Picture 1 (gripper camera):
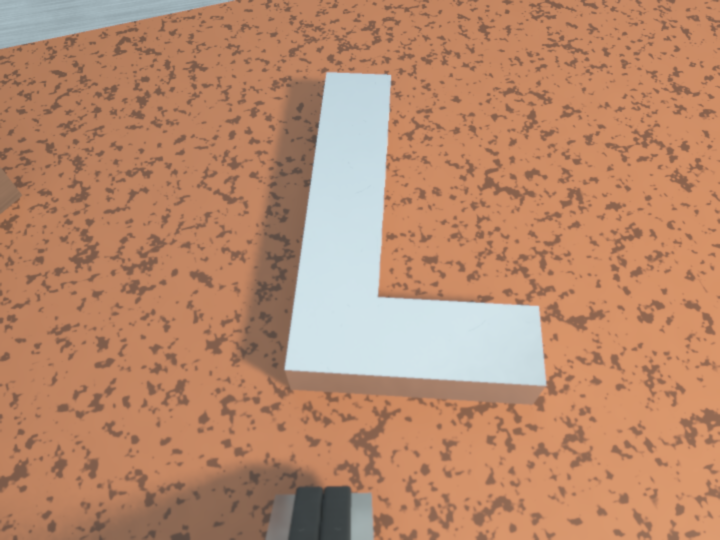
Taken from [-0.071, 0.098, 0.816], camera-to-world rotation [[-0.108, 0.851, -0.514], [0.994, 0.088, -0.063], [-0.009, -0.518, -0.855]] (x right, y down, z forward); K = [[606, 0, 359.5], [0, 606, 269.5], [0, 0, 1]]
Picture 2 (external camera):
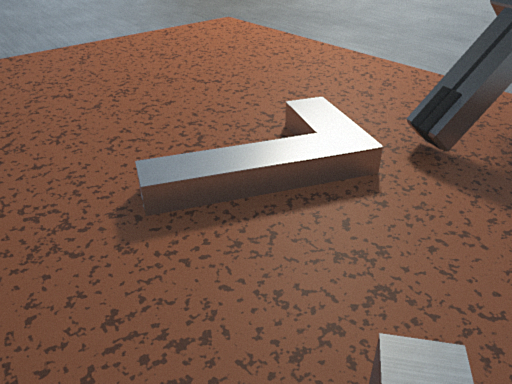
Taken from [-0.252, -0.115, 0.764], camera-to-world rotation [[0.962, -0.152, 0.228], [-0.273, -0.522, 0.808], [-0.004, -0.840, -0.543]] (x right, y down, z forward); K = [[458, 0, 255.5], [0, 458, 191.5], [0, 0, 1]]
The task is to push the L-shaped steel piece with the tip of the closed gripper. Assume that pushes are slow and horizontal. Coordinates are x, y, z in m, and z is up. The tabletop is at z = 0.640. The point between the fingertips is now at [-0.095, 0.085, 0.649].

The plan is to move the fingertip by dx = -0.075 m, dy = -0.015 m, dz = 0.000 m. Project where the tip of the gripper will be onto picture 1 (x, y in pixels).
[309, 266]

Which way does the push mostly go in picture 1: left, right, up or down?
up

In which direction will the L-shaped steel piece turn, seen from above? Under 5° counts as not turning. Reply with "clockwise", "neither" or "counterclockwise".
clockwise
